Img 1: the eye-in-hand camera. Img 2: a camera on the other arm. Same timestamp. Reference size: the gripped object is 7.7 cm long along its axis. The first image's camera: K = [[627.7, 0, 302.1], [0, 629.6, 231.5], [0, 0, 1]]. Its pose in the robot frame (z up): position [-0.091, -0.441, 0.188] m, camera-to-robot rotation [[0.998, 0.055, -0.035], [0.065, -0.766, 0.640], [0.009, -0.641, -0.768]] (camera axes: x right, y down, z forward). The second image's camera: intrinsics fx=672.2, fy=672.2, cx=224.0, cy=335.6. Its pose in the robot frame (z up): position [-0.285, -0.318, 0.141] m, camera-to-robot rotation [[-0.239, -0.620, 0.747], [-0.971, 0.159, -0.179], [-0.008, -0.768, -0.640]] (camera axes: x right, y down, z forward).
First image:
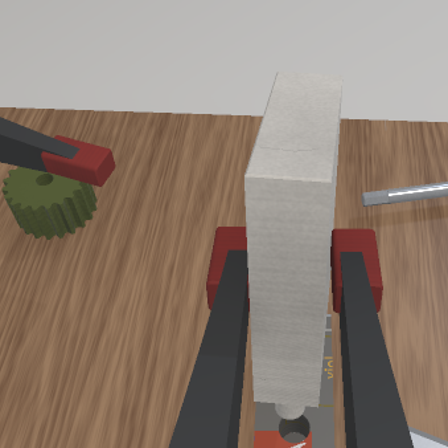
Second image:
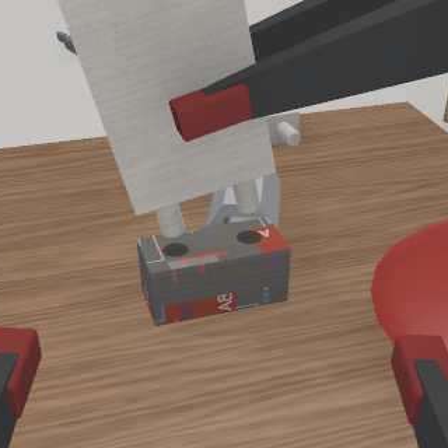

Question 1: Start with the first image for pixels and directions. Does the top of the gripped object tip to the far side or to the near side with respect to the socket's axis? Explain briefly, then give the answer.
If it were straight, the gripped object would be seen about 27° from end-on
It's seen about 40° from end-on
Its top leans 40 - 27 = 13° to the far side, so its tip points to the near side
Final answer: far side
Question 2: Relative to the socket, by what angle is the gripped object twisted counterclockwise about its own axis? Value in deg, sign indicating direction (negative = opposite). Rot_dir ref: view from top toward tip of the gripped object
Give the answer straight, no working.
-5
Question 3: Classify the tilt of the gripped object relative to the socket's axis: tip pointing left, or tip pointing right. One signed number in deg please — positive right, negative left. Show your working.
Tip at [295, 370]
50 mm back along its center line: [298, 225]
If it were straight, that would be at [295, 259]
The difference has a component of 3.1 px right
At about 4.53 px/mm, that's 3.1 / 4.53 = 0.7 mm
Its top leans asin(0.7 / 50) = 1° that way, so its tip points left
Final answer: -1
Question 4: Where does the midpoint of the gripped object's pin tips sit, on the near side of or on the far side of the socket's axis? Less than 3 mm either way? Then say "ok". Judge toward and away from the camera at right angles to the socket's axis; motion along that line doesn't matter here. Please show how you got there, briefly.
The first image: tip at [295, 370], socket at [294, 384]
The second image: tip at [212, 220], socket at [212, 243]
Let g be the gap along the axis, d the offset away from the first image's camera, and s the offset to the right in the first image
s ≈ 0.1 mm
In the first image it looks 3.8 mm out along the axis: 0.44 g + 0.9 d = 3.8
In the second image it looks 7.4 mm out along the axis: 0.85 g - 0.15 d + 0.51 s = 7.4
Solving: g = 8.6 mm, d = 0.0 mm
Final answer: ok
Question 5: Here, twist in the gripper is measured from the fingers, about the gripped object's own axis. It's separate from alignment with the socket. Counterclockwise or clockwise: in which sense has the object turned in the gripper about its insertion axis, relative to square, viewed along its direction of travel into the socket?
Clockwise
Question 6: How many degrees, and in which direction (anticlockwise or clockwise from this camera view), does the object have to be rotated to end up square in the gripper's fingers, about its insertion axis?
5°, anticlockwise
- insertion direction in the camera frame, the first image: [-0.01, 0.64, 0.77]
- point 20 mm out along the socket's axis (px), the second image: [211, 189]
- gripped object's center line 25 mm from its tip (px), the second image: [193, 151]
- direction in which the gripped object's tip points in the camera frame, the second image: [0.22, 0.71, 0.67]
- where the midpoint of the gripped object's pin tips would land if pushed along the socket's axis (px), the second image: [212, 243]
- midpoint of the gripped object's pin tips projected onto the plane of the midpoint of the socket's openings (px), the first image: [295, 384]
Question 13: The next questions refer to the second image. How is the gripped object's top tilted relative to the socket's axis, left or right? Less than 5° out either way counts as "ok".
left
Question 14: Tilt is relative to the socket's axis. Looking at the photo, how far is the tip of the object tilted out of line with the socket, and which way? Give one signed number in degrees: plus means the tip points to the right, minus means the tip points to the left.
12°
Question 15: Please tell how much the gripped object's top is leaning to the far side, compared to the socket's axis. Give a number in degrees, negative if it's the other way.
-3
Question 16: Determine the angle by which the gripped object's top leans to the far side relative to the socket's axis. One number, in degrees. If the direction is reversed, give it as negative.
-3
